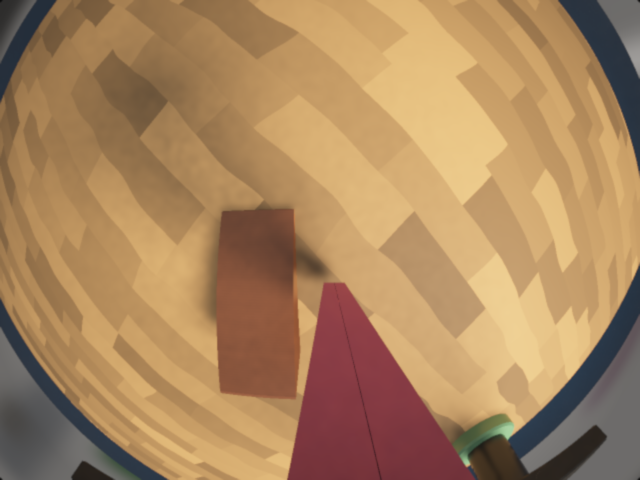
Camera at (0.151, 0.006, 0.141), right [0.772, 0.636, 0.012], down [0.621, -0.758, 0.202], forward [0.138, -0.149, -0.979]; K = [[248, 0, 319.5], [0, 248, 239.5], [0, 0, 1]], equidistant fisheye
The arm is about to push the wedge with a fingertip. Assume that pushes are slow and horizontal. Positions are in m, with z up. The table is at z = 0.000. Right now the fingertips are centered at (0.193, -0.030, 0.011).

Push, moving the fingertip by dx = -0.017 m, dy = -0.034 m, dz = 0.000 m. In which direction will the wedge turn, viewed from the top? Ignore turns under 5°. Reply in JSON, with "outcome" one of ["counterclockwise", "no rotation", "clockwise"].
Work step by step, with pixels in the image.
The push goes from (333, 288) to (274, 312).
In the image, it goes mostly left.
The center of mass is at (259, 319). Projected to the push's height, it's at (261, 315).
The push's line passes through the center of mass.
Pushing left, through the center of mass, slides it with almost no turn.
Answer: {"outcome": "no rotation"}
